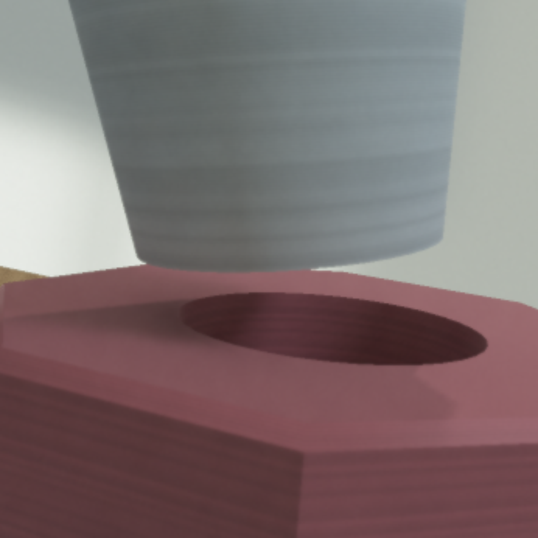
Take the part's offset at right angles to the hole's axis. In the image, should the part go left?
No
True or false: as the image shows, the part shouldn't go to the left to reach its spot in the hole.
True
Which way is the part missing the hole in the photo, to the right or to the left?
It's missing it to the left.
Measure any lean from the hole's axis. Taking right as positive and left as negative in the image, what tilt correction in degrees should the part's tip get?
-9°
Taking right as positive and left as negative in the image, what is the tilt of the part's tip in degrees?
9°
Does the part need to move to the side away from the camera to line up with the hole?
Yes
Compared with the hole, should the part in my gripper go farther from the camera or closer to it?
It should go farther from the camera.
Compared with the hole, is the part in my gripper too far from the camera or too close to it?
It's too close to the camera.
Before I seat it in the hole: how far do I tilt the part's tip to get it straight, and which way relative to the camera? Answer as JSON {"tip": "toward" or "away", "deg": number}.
{"tip": "toward", "deg": 2}
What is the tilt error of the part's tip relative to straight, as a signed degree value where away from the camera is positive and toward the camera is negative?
+2°
